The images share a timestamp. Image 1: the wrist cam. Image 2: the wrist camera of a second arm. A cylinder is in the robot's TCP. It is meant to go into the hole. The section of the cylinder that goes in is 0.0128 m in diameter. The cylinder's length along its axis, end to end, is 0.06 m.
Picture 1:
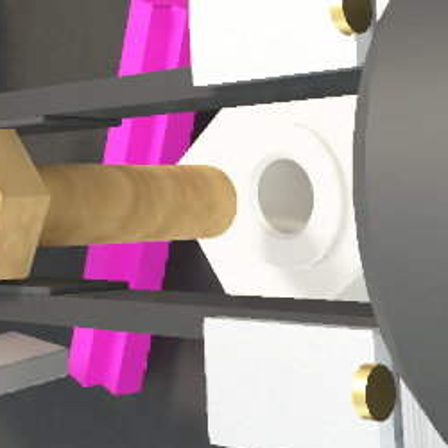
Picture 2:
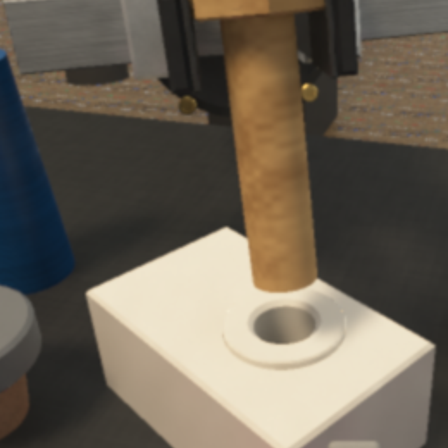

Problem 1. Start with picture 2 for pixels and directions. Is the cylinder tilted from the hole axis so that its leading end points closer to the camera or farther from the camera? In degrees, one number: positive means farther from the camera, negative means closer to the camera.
-11
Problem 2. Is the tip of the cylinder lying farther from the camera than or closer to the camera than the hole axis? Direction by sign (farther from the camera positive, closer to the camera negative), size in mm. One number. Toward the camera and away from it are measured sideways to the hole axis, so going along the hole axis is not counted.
-4
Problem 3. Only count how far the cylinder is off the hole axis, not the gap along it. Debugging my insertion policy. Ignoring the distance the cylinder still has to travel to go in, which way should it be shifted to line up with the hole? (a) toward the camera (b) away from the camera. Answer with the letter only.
b
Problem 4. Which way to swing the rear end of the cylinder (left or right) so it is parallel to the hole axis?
Right
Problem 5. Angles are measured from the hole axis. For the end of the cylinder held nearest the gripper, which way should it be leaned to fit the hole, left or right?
right
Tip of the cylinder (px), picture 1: [206, 201]
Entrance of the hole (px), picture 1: [280, 196]
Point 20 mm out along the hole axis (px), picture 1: [192, 202]
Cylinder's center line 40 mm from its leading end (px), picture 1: [41, 205]
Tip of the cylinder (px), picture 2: [285, 279]
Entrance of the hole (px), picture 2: [284, 320]
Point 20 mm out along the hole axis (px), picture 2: [280, 240]
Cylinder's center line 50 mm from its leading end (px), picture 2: [256, 13]
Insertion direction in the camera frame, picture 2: [0.01, 0.85, 0.53]
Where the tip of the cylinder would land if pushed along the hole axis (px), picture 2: [287, 332]
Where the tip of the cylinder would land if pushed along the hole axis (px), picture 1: [264, 197]
